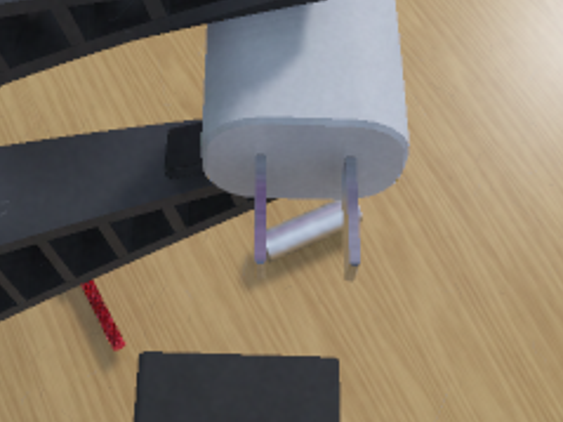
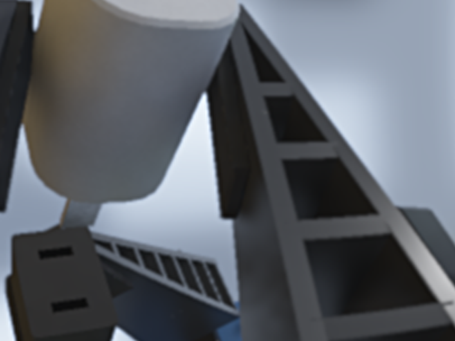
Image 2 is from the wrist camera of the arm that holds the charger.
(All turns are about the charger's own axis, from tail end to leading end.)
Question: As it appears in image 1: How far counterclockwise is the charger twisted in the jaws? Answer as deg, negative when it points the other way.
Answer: -16.4
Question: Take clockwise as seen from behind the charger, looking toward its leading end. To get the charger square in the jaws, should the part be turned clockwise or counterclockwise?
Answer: clockwise
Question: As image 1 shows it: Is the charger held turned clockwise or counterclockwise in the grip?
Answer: clockwise
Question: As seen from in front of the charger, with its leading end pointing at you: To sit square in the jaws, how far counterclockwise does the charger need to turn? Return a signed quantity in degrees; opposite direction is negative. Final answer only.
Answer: 16.4
